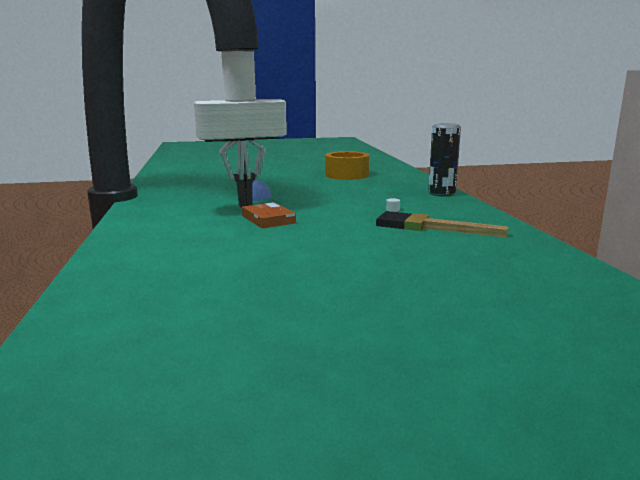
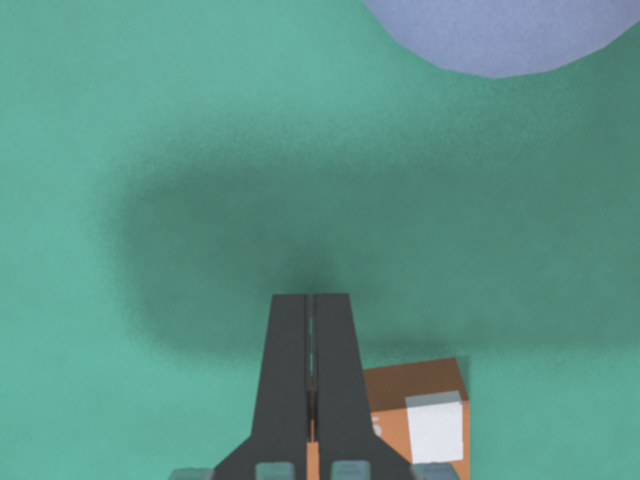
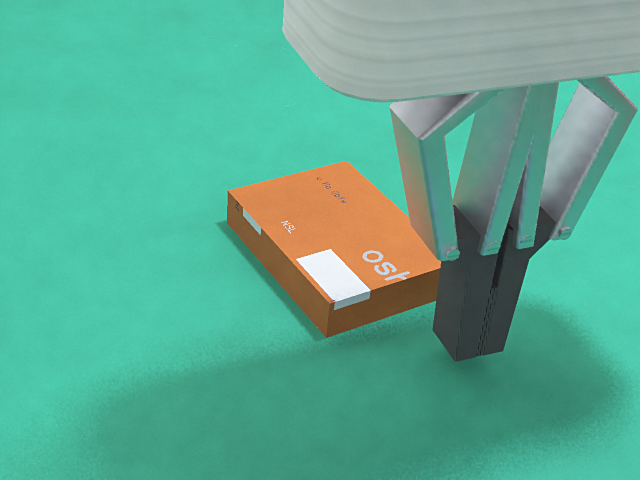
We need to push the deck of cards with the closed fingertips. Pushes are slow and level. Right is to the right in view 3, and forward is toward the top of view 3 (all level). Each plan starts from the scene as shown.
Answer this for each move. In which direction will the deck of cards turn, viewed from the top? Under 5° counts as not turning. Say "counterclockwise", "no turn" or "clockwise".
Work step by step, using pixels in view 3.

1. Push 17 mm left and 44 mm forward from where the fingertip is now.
Center of mass: (337, 241)
Path: (467, 340) to (411, 264)
Looking along the push, its line passes 23 mm right of the center of mass.
Pushing on the right turns it counterclockwise.
Answer: counterclockwise

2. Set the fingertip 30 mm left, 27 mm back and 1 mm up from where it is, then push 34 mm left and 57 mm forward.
Center of mass: (337, 241)
Path: (391, 385) to (296, 278)
Looking along the push, its line passes 29 mm left of the center of mass.
Pushing on the left turns it clockwise.
Answer: clockwise

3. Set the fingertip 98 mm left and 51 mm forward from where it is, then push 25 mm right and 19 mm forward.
Center of mass: (337, 241)
Path: (212, 244) to (276, 221)
Looking along the push, its line passes 24 mm left of the center of mass.
Pushing on the left turns it clockwise.
Answer: clockwise

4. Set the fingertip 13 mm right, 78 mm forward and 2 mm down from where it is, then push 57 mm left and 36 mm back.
Center of mass: (337, 241)
Path: (474, 225) to (345, 267)
Looking along the push, its line passes 15 mm left of the center of mass.
Pushing on the left turns it clockwise.
Answer: clockwise

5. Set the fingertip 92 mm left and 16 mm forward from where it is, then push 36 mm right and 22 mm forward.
Center of mass: (337, 241)
Path: (218, 298) to (313, 269)
Looking along the push, its line passes 12 mm right of the center of mass.
Pushing on the right turns it counterclockwise.
Answer: counterclockwise
